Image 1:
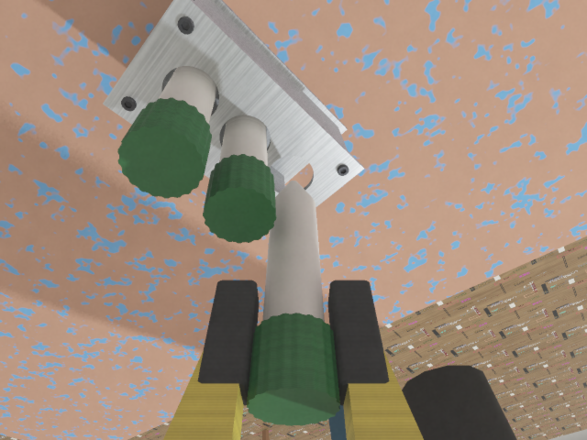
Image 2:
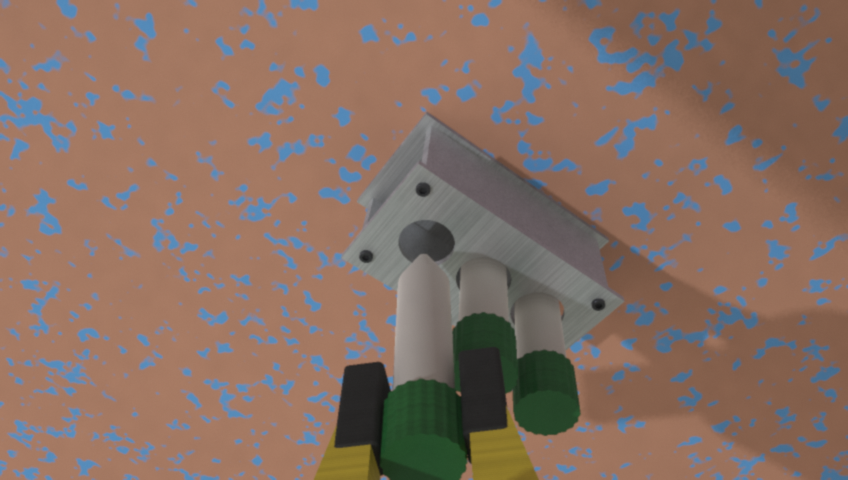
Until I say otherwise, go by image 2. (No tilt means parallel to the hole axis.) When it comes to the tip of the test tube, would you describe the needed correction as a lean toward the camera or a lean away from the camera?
Toward
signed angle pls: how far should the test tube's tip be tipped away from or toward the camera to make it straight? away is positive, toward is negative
-2°
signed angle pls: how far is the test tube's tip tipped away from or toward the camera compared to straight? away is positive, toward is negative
+2°
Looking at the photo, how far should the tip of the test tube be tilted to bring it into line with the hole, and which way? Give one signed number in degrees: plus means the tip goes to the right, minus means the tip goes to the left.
4°
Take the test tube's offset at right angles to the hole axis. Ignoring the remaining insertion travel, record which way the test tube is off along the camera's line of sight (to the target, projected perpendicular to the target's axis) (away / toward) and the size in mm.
Away, 1 mm
